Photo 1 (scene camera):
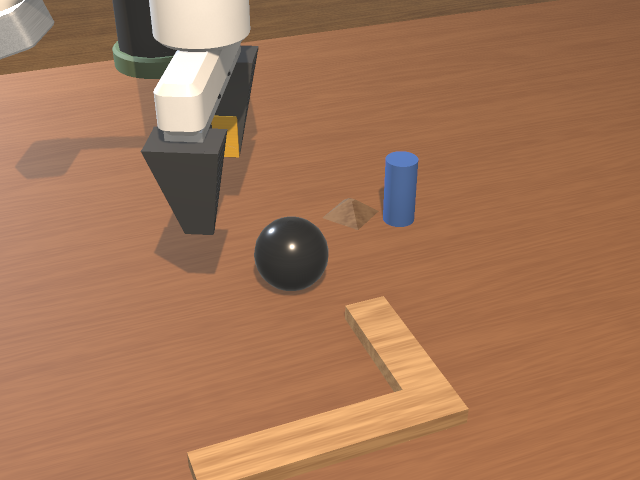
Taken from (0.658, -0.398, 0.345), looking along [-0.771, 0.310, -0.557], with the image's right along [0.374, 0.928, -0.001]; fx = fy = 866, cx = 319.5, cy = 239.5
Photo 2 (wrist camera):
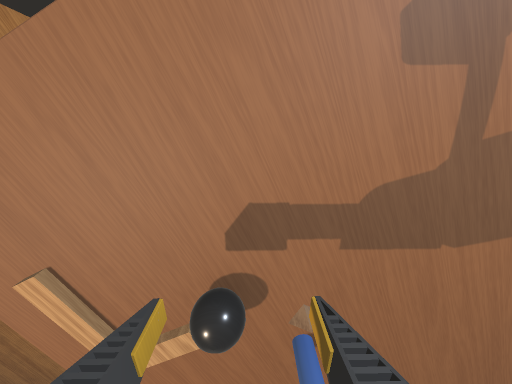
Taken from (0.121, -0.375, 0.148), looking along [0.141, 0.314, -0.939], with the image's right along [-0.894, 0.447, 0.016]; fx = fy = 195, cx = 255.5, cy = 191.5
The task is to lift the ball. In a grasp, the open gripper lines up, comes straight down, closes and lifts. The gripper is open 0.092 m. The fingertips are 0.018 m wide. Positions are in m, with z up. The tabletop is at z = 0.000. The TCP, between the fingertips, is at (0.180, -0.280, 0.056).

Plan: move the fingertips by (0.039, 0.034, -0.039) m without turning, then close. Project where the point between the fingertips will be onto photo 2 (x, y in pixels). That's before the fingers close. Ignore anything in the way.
(220, 307)

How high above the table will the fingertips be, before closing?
0.017 m

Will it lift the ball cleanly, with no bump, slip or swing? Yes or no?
Yes

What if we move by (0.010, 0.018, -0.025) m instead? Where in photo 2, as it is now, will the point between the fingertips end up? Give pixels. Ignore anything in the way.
(240, 298)

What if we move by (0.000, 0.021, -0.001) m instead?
(253, 325)

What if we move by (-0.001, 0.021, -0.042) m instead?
(253, 278)

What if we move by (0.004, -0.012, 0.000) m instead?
(223, 297)
